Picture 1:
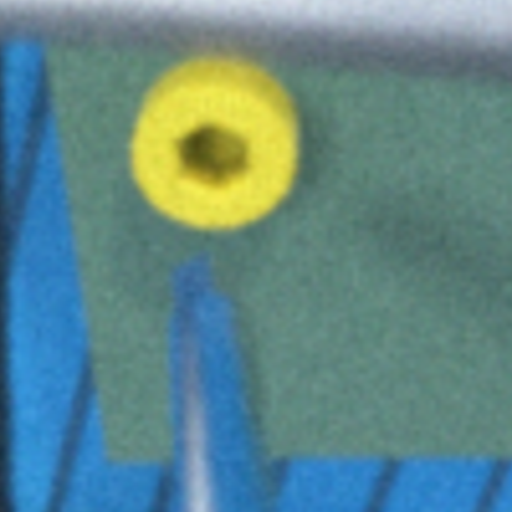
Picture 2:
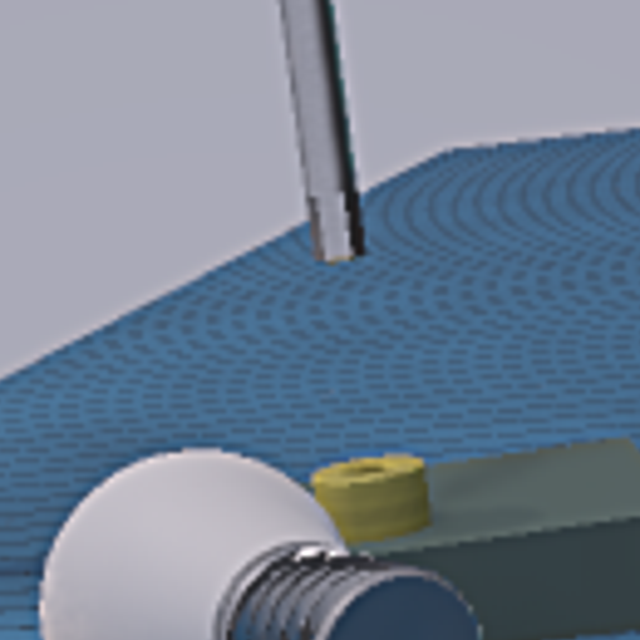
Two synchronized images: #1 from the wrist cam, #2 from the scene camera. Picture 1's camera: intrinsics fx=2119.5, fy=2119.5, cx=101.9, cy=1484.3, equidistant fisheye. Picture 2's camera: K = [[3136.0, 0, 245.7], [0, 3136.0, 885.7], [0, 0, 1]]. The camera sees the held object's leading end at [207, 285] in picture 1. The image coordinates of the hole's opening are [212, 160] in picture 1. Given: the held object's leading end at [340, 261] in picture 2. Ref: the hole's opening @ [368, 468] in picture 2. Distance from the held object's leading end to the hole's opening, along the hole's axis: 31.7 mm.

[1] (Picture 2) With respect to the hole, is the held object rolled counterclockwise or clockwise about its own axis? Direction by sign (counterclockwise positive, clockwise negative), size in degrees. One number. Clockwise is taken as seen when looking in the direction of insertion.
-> -7

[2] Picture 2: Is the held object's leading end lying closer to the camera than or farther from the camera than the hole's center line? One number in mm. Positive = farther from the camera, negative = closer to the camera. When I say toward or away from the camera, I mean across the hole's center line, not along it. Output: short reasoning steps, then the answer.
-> Picture 2: tip at [340, 261], hole at [368, 468]
Picture 1: tip at [207, 285], hole at [212, 160]
Let g be the gap along the axis, d the offset away from picture 2's camera, and s the offset to the right in picture 2
s ≈ -0.1 mm
In picture 2 it looks 31.5 mm out along the axis: 0.98 g + 0.19 d = 31.5
In picture 1 it looks 1.6 mm across the axis (right is positive): 0.98 d + 0.21 s = 1.6
Solving: g = 31.8 mm, d = 1.7 mm
So: 1.7

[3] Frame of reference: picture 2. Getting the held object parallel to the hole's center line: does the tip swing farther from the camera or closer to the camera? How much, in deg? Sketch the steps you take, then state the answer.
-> If it were straight, the held object would be seen about 83° from end-on
It's seen about 89° from end-on
Its back end leans 89 - 83 = 6° farther from the camera, so its tip points closer to the camera
So: 6 degrees farther
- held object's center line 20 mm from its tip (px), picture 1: [216, 382]
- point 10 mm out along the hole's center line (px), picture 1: [206, 196]
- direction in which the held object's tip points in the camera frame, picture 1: [0.00, -0.86, 0.52]
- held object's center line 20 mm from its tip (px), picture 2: [322, 127]
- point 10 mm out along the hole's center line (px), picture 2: [359, 404]
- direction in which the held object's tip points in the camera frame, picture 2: [0.14, 0.97, 0.20]
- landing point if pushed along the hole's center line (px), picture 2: [367, 466]
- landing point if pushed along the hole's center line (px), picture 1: [228, 159]

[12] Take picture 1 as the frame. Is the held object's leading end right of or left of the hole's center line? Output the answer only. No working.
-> right

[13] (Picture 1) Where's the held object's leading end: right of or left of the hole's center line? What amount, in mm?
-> 1.6 mm right
